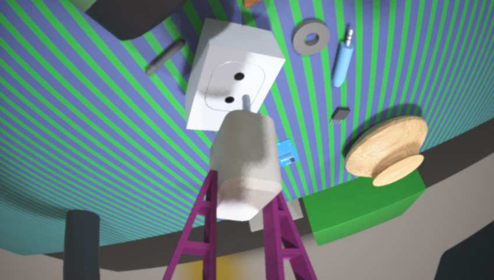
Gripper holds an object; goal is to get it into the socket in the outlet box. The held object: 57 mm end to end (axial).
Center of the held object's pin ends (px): [239, 108]
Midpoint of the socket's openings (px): [234, 88]
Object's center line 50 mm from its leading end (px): [241, 191]
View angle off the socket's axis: 44°
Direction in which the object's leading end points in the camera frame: [-0.03, -0.79, 0.62]
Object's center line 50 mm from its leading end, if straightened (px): [259, 192]
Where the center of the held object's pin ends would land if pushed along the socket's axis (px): [235, 88]
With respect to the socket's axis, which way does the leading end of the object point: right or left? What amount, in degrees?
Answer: Right, 8°
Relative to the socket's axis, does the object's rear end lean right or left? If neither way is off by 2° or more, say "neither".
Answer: Left
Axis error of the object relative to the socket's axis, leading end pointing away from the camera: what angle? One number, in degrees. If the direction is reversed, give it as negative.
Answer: +4
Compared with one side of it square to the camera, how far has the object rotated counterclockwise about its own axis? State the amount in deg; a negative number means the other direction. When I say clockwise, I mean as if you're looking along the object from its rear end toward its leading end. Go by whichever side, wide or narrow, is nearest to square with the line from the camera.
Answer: -21
